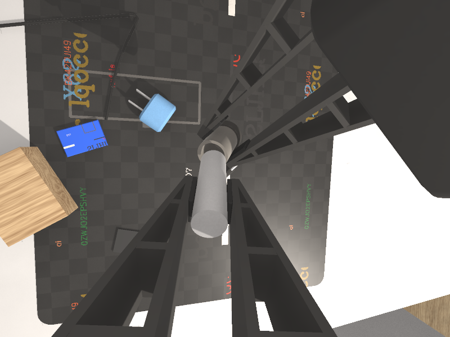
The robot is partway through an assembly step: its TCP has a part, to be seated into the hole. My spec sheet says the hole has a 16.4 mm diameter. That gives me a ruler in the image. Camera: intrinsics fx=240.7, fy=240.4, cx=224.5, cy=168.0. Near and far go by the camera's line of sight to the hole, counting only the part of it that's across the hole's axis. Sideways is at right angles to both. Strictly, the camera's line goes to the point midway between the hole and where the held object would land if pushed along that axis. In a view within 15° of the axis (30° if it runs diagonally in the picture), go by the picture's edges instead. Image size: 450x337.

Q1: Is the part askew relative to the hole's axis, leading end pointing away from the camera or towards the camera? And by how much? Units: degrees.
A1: Away, 9°

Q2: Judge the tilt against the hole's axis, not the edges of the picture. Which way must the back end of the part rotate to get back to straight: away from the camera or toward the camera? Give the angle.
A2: Away from the camera, 9°

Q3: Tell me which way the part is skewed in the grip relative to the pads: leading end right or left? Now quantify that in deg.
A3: 0°

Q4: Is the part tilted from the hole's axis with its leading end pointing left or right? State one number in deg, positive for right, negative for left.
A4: -14

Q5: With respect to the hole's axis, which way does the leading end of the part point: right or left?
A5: Left

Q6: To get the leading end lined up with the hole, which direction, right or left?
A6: Left

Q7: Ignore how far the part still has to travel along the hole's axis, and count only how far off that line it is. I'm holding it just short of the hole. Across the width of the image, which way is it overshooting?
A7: To the right.

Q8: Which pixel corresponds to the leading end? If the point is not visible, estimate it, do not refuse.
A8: (213, 161)

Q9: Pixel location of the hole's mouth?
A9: (212, 155)

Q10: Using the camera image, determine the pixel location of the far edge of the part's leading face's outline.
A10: (207, 170)

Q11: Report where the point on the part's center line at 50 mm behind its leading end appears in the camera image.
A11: (209, 215)

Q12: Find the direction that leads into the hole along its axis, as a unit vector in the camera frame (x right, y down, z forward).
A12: [0.27, -0.49, 0.83]

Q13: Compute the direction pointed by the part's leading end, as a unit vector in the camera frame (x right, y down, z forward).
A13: [-0.01, -0.50, 0.87]

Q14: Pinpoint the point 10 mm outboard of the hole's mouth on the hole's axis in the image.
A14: (207, 162)

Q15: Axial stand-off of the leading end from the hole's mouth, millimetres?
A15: 6.6 mm

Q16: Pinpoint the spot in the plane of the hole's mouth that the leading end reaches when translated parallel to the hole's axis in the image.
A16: (216, 156)

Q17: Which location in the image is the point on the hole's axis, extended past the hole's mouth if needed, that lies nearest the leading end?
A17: (208, 159)

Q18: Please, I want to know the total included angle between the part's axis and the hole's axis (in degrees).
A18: 16°
